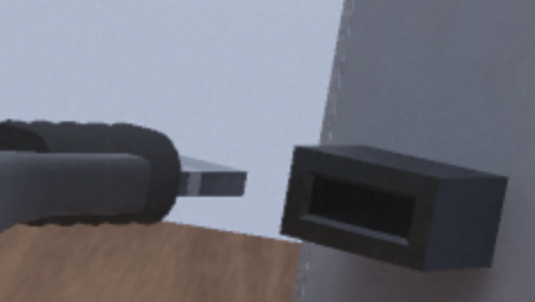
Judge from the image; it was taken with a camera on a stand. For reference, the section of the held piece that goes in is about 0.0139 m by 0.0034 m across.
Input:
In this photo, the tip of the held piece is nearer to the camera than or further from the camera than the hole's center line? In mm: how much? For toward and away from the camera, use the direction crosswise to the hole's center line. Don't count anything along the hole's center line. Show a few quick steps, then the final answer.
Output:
Tip at (208, 174), hole at (357, 207)
Gap along the axis ≈ 0.3 mm
Pushed straight in, it lands at (210, 174)
Its miss has a component of 146.6 px further from the camera
Scale that way ≈ 6.15 px/mm
Offset = 146.6 / 6.15 = 23.8 mm
So: 23.8 mm further
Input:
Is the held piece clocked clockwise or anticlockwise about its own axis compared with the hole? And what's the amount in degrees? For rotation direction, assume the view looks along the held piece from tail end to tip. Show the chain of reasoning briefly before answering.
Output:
Across its tip, its midline runs from (206, 185) to (210, 162)
Matched to the hole, that would run from (206, 185) to (210, 162)
So it's rolled about 0°
So: 0 degrees
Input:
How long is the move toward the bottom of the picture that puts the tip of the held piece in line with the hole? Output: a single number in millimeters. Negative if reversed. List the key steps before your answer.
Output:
Tip at (208, 174), hole at (357, 207)
Gap along the axis ≈ 0.3 mm
Pushed straight in, it lands at (210, 174)
Its miss has a component of 36.3 px toward the top of the picture
Scale that way ≈ 7.43 px/mm
Offset = 36.3 / 7.43 = 4.9 mm
So: 4.9
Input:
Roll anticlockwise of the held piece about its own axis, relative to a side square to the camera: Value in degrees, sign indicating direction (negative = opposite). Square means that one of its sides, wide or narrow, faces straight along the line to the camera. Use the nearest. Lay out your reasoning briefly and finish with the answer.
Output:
Across its tip, its midline runs from (206, 185) to (210, 162)
Square to the camera, that would run from (208, 185) to (208, 162)
So it's rolled about 11° clockwise
So: -11
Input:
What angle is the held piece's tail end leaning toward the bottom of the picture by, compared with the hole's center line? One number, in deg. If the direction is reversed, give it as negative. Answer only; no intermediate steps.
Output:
-1
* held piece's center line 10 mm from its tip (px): (161, 173)
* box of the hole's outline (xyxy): [304, 176, 411, 239]
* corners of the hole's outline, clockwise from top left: (311, 176), (411, 200), (404, 239), (304, 214)
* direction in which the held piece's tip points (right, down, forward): [0.73, -0.05, 0.68]
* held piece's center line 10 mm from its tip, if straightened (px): (163, 174)
